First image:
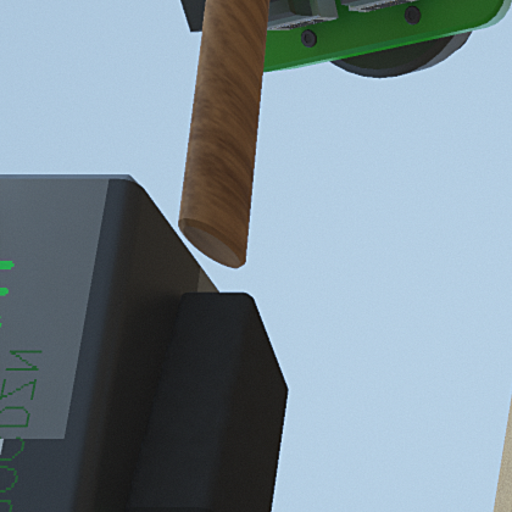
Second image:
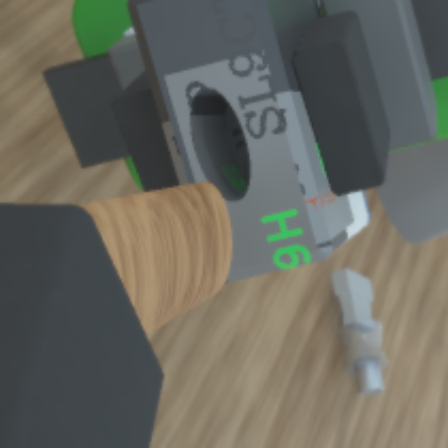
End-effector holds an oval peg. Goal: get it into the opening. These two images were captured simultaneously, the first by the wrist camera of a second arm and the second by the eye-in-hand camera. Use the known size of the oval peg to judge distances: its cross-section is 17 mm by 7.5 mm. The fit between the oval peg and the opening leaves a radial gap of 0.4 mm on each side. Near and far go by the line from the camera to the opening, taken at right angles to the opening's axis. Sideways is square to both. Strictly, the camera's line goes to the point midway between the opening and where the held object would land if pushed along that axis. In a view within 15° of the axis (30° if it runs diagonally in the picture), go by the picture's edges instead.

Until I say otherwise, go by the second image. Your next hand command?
Roll the oval peg 14° anticlockwise, as seen from its back end. Move the oval peg 13 mm toward the top of the picture. Then push it straight in.
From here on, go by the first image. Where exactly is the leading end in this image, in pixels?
x=213, y=248
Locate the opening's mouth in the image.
x=157, y=271
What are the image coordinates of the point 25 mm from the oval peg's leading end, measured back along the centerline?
x=226, y=126
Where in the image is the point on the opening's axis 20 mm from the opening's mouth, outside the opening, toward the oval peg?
x=173, y=157
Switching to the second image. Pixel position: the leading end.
x=208, y=238
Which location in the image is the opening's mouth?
x=220, y=145
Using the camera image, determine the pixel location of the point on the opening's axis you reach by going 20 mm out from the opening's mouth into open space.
x=184, y=150
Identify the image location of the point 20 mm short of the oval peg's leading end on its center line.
x=168, y=254
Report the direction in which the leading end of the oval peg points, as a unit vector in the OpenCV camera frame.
[0.04, -0.22, 0.97]
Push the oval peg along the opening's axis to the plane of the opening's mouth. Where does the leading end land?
x=226, y=230
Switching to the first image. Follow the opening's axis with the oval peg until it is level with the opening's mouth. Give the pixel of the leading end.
x=206, y=307
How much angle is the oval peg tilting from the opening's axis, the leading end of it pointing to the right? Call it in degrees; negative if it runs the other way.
0
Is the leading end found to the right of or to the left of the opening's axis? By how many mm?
8 mm right
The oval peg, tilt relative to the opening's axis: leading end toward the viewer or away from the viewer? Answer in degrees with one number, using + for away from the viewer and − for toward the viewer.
1
